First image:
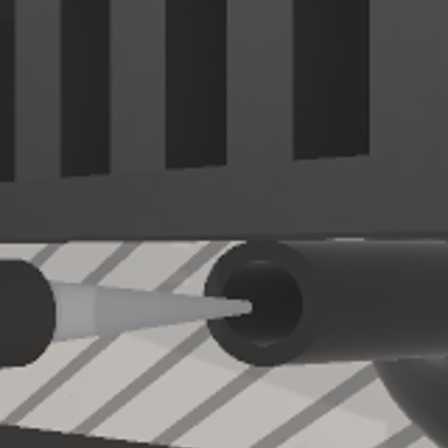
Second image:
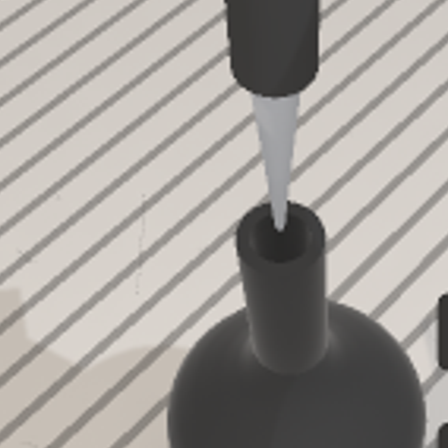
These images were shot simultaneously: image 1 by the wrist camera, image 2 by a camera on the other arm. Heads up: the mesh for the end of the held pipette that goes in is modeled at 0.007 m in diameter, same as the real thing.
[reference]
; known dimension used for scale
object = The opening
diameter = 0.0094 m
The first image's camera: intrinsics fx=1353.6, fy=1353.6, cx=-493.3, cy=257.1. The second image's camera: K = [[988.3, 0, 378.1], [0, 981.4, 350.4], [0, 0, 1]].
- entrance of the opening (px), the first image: (261,303)
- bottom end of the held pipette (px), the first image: (246,307)
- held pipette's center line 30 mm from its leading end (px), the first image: (49,311)
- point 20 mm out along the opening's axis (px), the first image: (141,306)
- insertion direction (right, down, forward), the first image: [0.89, 0.00, 0.46]
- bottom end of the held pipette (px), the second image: (279,226)
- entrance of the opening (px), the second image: (280,237)
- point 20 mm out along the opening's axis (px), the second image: (272,157)
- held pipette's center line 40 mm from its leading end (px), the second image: (273,33)
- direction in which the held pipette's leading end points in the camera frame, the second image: [-0.07, 0.46, 0.88]
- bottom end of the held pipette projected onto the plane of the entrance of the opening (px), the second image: (280,235)
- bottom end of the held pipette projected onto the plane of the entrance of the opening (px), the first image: (260,306)
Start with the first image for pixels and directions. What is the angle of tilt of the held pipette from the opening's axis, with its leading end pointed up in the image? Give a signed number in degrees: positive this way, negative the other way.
0
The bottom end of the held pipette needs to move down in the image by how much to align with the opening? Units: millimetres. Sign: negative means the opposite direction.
-0.4
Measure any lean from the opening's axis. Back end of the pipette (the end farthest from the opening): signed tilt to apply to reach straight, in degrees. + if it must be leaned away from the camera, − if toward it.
-2°
